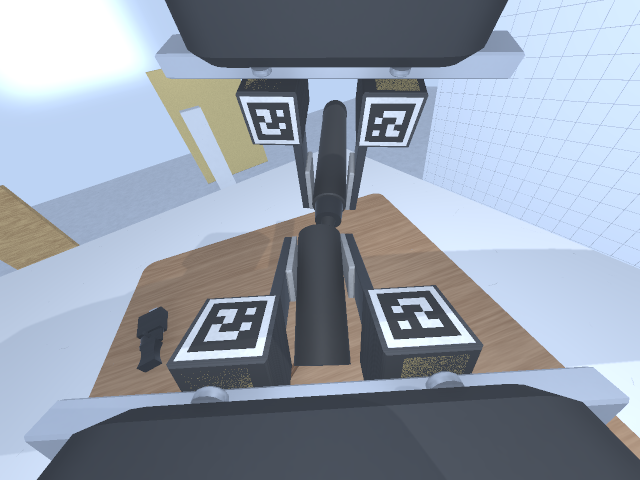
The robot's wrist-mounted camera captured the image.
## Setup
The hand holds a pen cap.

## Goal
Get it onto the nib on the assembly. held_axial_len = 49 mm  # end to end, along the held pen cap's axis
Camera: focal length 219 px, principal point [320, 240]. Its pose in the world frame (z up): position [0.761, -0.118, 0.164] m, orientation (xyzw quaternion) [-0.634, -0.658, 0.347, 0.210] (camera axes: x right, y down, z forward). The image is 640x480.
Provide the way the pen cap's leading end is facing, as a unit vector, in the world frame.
[-0.96, -0.08, 0.28]

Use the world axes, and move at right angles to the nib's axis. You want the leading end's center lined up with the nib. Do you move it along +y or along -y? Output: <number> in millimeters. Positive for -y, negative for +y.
-3.0

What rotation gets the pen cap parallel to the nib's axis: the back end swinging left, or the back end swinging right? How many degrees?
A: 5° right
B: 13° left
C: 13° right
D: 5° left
D

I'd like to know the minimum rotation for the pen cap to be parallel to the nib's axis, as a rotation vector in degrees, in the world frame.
[-1, -4, -4]

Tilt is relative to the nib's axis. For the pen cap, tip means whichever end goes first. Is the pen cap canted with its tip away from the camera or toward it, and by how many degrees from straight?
Tip toward the camera, 3°

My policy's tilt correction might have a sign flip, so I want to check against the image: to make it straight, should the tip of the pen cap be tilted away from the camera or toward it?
The tip should be tilted away from the camera.

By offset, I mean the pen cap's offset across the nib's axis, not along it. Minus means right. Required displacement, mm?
-3.5 mm

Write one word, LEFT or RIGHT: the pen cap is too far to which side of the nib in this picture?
LEFT

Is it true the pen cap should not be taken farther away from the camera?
No

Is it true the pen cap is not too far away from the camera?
Yes

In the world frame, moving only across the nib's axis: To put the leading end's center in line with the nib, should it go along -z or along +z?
-z

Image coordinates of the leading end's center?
[319, 235]

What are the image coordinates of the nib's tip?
[327, 231]

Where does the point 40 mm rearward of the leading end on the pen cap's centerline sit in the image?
[321, 333]

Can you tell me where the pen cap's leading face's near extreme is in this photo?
[320, 223]

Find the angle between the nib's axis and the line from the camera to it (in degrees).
54°

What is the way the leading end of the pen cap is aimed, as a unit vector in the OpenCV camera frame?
[-0.02, -0.86, 0.51]

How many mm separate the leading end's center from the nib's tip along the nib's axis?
3.9 mm

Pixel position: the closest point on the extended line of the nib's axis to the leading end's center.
[326, 238]

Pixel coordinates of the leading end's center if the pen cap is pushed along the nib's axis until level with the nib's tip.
[319, 228]
